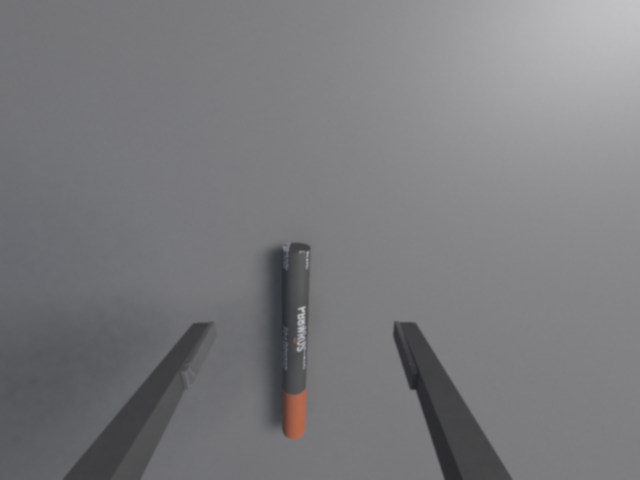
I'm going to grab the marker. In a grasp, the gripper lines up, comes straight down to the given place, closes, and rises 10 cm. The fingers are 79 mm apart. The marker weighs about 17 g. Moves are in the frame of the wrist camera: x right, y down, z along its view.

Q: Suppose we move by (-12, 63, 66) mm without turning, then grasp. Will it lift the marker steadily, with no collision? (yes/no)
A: no

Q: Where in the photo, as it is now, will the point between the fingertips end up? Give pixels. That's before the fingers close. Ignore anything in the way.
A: (291, 396)

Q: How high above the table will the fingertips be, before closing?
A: 16 mm

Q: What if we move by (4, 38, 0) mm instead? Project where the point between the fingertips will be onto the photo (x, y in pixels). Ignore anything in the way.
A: (312, 413)

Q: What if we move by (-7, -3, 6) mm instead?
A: (289, 319)
